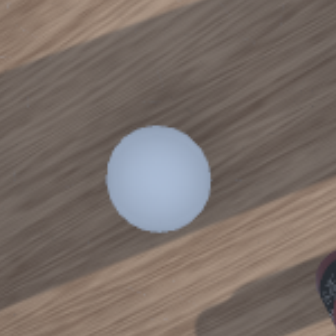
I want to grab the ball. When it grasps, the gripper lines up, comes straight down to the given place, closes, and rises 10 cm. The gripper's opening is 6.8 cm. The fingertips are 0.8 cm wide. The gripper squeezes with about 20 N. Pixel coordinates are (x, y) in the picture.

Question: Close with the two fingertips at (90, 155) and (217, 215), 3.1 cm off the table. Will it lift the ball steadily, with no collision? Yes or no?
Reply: Yes
